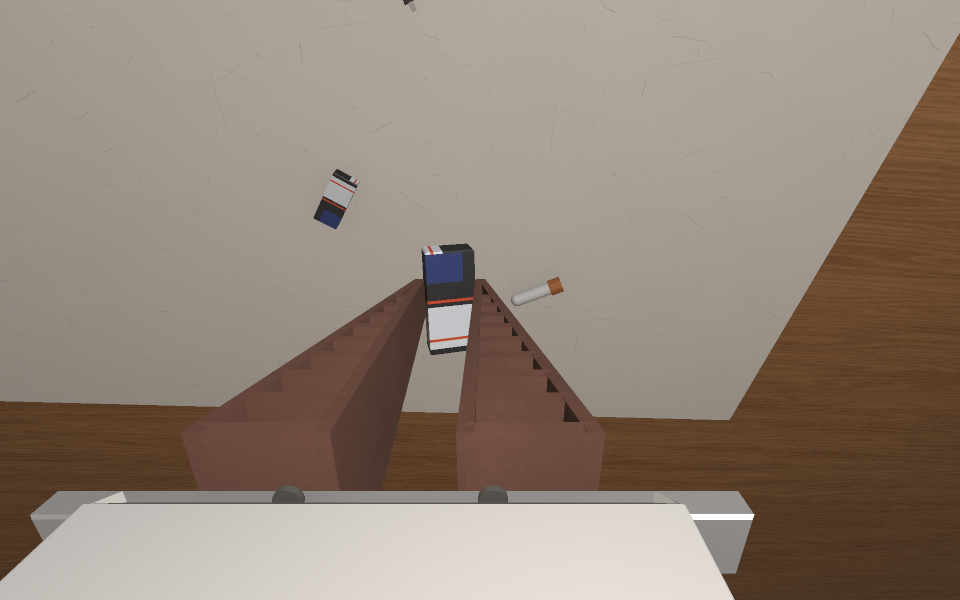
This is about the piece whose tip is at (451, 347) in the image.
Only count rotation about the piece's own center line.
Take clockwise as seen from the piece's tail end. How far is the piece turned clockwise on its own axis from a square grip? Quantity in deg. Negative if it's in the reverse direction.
-15
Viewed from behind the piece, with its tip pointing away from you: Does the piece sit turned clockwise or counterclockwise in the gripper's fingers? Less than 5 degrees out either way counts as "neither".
Counterclockwise
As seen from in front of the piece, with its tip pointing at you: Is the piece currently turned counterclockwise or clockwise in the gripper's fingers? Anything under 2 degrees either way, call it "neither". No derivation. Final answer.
Clockwise
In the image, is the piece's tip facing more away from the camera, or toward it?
Away
